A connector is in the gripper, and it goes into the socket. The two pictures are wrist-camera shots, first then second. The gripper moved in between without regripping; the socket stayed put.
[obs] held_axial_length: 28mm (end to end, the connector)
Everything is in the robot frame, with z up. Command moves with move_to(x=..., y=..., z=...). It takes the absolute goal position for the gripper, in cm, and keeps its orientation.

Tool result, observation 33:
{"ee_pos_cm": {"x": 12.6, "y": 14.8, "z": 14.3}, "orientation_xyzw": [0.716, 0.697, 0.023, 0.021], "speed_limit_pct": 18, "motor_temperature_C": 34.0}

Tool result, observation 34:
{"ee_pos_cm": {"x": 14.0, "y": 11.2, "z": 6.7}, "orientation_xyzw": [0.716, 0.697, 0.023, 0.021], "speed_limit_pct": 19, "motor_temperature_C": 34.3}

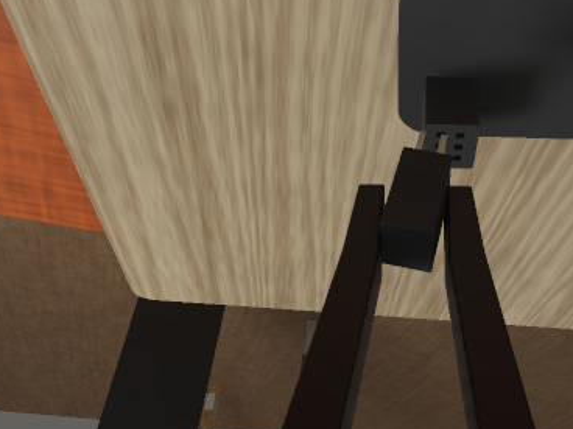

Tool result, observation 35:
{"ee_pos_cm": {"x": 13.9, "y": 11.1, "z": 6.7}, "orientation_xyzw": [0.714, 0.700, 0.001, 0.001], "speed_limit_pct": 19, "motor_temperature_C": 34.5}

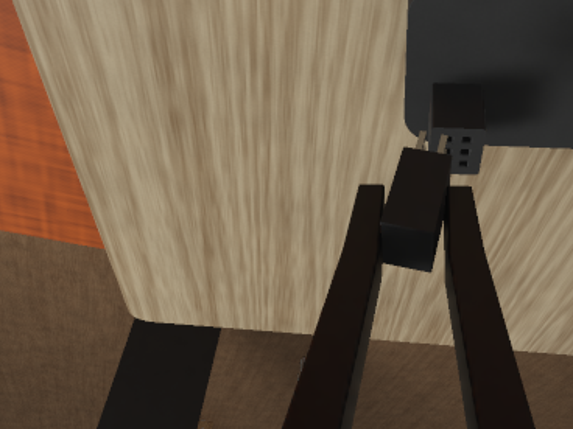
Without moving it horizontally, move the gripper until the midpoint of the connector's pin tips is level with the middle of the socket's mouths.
move_to(x=13.9, y=11.1, z=5.5)
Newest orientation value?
[0.714, 0.700, 0.001, 0.001]
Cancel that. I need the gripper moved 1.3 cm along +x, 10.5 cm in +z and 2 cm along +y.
move_to(x=15.2, y=13.1, z=17.2)
